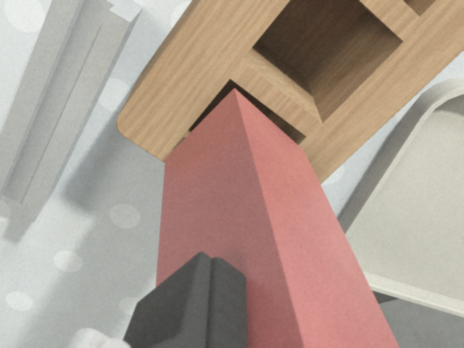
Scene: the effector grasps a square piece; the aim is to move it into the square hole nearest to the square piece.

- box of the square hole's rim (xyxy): [171, 78, 306, 199]
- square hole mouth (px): [238, 143]
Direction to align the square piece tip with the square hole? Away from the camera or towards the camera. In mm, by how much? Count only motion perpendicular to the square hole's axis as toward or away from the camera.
0.5 mm towards
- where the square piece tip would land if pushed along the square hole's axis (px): [235, 144]
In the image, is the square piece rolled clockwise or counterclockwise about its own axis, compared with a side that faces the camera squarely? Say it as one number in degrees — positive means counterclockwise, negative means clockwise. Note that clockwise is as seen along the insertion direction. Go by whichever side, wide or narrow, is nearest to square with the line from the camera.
35.7
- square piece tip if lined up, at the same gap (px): [238, 153]
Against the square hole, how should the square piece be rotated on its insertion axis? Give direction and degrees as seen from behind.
Anticlockwise 5.8°
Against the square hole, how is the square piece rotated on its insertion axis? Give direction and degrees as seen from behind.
Clockwise 5.8°
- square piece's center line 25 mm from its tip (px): [243, 194]
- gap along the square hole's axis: 7.1 mm
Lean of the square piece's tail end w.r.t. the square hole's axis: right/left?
right
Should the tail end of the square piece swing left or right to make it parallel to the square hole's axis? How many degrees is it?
5.7° left
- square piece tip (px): [235, 154]
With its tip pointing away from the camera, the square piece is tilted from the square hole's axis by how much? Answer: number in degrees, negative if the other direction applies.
0.7
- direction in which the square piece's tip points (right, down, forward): [-0.09, -0.50, 0.86]
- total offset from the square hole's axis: 1.2 mm
